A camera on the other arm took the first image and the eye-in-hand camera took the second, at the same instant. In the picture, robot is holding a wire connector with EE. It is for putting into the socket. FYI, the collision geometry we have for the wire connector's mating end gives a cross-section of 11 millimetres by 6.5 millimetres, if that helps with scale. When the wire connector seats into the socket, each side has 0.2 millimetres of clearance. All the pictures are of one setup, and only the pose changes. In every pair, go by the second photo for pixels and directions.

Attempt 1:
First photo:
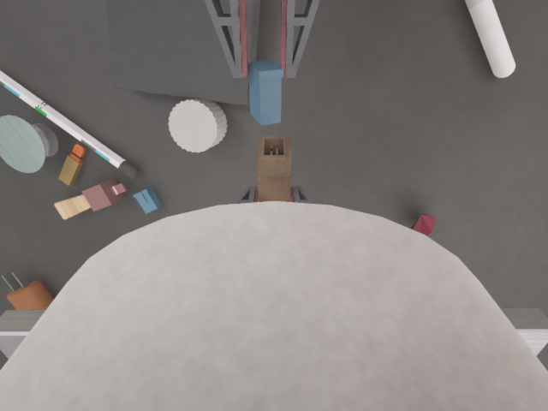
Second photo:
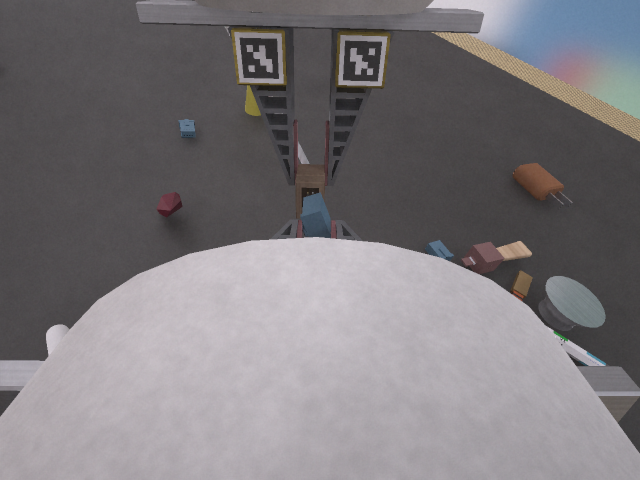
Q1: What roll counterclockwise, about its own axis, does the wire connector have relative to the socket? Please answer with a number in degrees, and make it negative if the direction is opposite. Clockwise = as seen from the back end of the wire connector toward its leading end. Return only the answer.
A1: 20
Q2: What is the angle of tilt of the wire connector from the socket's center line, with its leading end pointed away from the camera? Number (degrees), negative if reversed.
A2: -3
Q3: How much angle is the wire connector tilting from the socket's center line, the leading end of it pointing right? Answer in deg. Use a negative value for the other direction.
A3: 0

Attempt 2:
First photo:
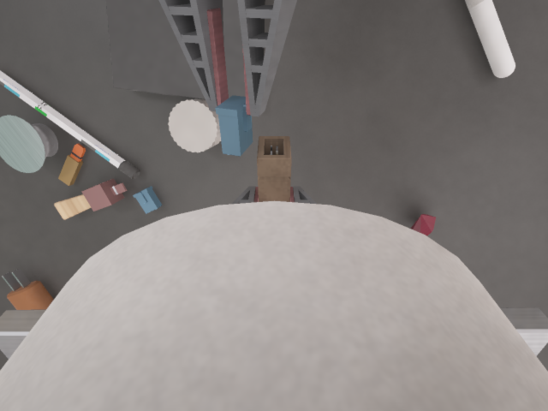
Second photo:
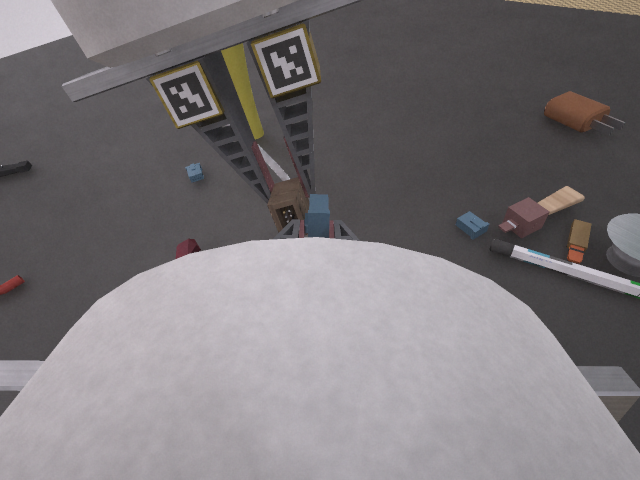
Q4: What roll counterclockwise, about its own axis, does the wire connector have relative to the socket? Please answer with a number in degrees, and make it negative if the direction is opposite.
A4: -18
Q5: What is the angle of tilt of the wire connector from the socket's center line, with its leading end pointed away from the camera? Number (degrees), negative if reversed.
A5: -3
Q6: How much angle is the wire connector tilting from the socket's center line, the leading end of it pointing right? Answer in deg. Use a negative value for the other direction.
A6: -1

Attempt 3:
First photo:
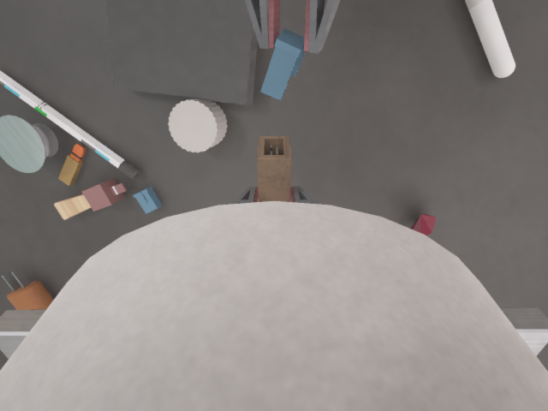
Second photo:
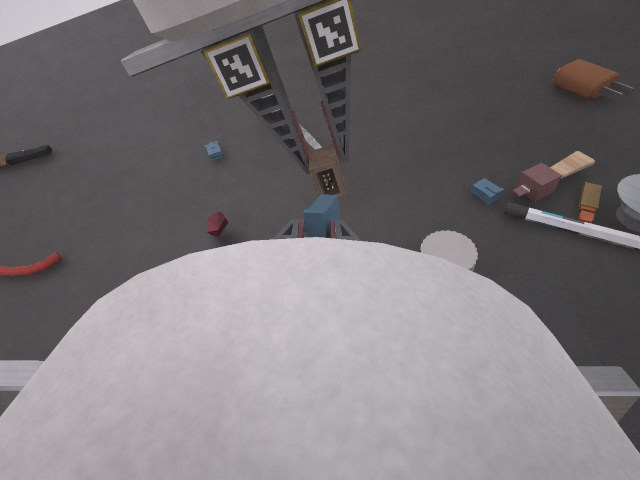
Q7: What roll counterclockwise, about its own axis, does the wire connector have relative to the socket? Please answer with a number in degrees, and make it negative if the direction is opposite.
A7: -11
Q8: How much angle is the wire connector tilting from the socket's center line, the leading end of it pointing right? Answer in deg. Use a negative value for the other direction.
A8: 20

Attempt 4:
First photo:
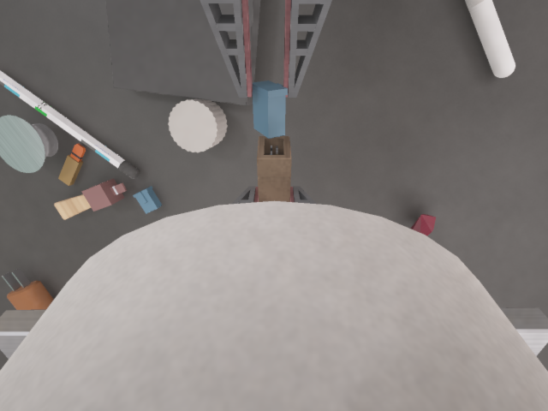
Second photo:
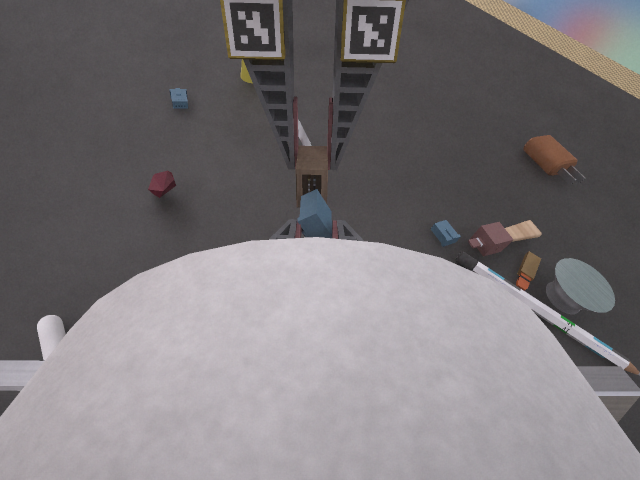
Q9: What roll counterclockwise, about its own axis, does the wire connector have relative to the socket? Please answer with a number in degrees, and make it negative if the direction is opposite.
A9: 30
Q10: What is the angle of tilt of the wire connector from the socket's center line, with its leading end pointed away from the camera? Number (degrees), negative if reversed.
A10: -5
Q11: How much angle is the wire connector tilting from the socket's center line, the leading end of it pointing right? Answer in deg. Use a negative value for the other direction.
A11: 0

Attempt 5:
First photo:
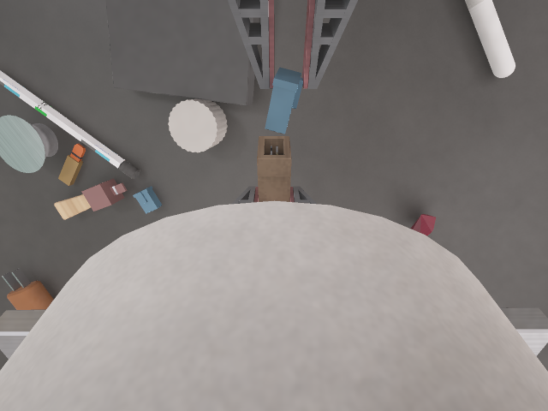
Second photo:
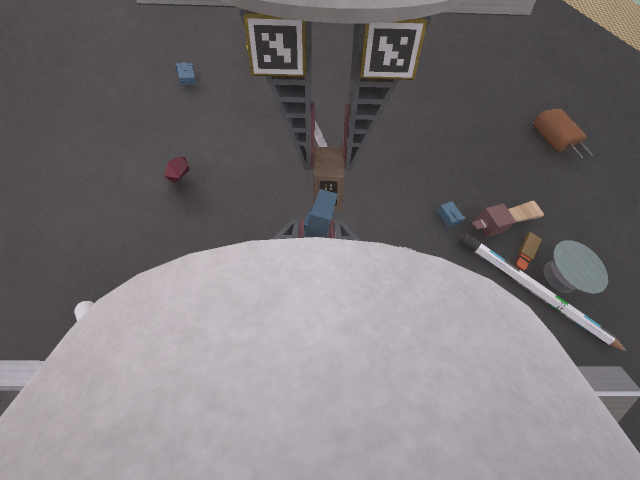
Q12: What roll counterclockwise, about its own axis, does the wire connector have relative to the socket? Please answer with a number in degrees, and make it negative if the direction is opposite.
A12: -8
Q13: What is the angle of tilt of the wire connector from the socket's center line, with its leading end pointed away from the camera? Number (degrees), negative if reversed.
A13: 0
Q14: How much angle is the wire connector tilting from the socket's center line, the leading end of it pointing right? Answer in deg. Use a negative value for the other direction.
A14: 12

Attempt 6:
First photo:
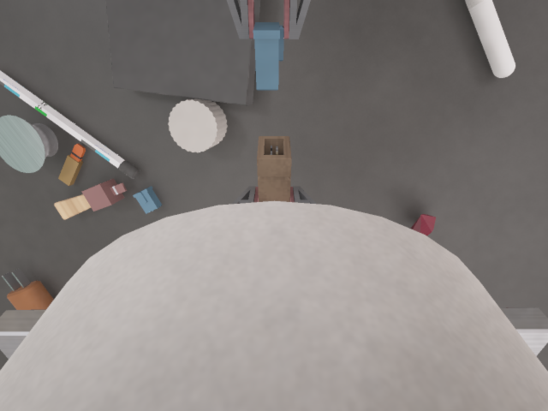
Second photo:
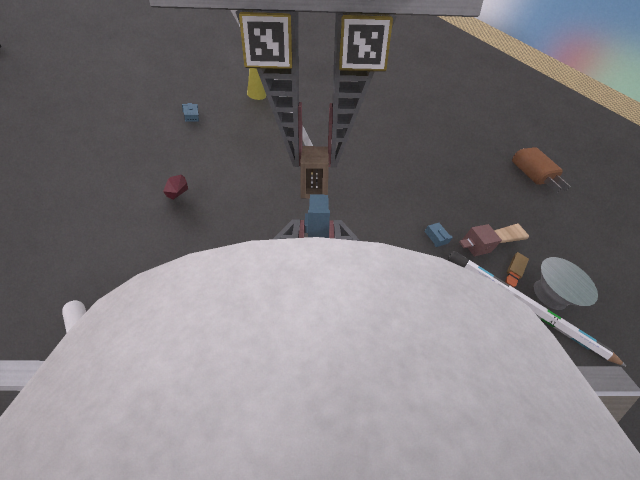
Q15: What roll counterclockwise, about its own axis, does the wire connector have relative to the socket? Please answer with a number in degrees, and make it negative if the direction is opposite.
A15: 0
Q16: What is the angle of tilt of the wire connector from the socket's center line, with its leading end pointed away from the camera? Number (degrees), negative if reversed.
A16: 0
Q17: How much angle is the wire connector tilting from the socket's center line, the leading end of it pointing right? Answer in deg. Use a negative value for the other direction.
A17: 0
